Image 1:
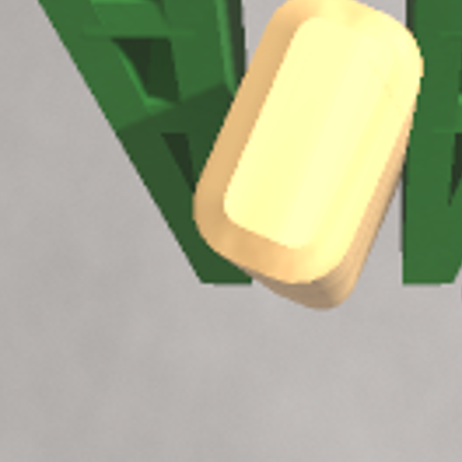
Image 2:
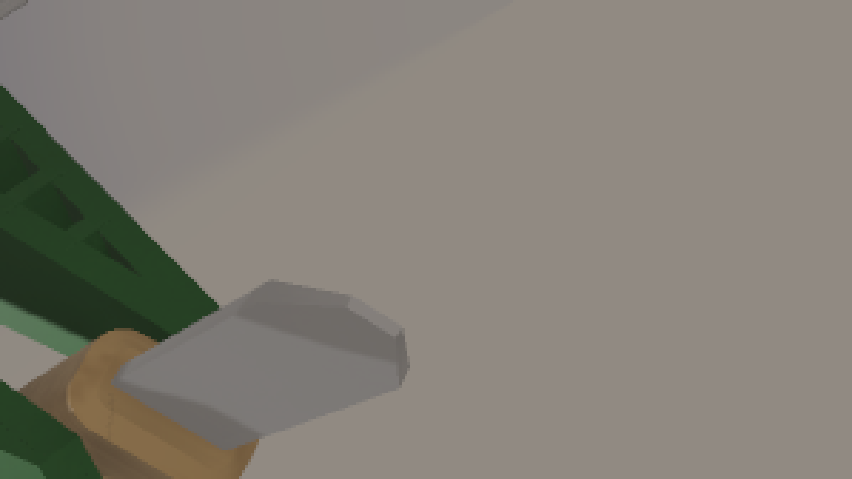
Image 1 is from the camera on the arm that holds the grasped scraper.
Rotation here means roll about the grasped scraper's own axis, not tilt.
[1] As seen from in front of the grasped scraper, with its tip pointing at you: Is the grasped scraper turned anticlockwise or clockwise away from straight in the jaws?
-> anticlockwise
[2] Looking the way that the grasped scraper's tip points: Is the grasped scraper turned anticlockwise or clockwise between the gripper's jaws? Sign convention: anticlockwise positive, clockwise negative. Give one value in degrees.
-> -23
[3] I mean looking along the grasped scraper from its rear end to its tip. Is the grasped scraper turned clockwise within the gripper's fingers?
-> yes
